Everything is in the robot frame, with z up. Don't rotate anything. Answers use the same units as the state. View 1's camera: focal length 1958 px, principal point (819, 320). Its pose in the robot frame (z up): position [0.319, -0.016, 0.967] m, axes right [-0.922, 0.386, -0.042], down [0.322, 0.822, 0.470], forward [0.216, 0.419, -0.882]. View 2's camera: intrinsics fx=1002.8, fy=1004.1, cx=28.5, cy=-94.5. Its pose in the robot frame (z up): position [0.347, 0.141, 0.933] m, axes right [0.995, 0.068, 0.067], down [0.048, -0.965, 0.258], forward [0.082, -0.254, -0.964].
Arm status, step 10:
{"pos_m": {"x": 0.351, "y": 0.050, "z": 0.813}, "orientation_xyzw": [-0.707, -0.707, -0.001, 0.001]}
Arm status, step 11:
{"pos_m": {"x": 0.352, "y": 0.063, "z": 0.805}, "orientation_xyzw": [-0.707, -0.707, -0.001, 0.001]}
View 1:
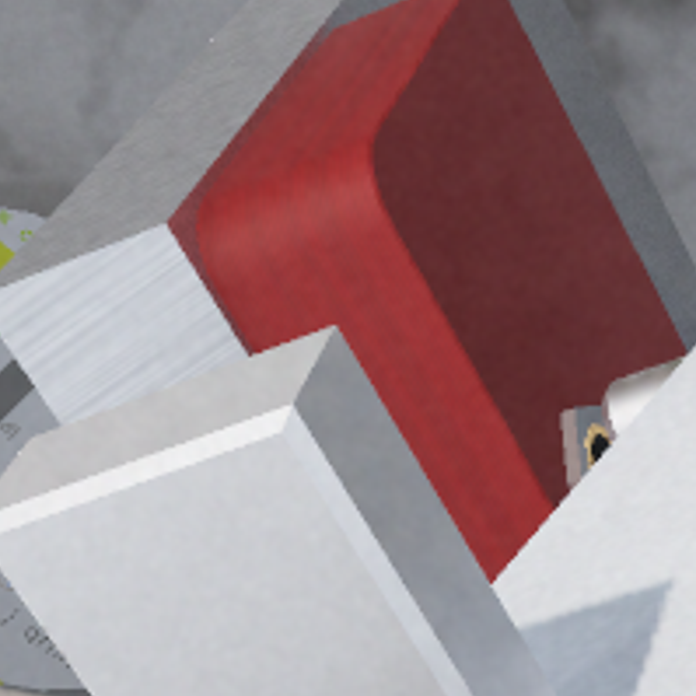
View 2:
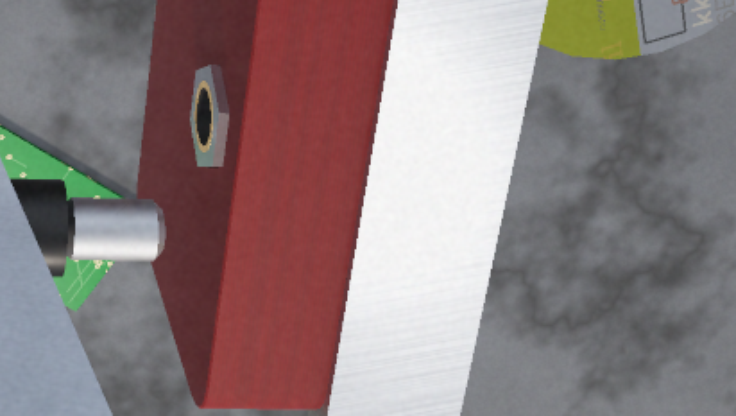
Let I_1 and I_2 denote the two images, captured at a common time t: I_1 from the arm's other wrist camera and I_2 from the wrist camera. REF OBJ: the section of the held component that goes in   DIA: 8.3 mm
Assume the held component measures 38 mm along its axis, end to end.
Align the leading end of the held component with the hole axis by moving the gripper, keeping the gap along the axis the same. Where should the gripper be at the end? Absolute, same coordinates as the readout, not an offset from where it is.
{"x": 0.352, "y": 0.074, "z": 0.792}

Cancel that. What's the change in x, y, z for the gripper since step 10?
{"x": 0.001, "y": 0.013, "z": -0.008}

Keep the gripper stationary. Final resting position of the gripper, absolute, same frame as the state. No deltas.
{"x": 0.352, "y": 0.063, "z": 0.805}
